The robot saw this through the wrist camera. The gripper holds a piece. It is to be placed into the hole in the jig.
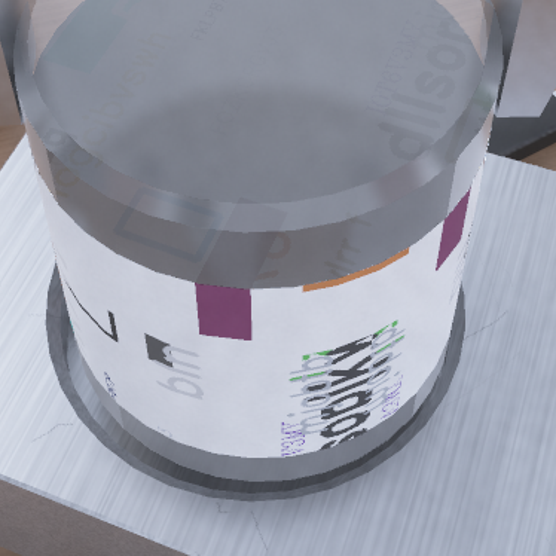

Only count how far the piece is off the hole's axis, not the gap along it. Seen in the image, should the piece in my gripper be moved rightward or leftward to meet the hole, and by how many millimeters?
Leftward, 1.0 mm
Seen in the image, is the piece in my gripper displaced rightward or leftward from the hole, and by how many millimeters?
Rightward, 1.0 mm
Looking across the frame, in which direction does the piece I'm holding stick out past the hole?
To the right.
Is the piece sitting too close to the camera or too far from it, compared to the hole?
Too close
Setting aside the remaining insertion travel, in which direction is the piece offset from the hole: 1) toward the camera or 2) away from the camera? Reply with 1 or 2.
1
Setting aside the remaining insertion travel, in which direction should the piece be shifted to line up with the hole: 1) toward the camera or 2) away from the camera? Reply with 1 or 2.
2
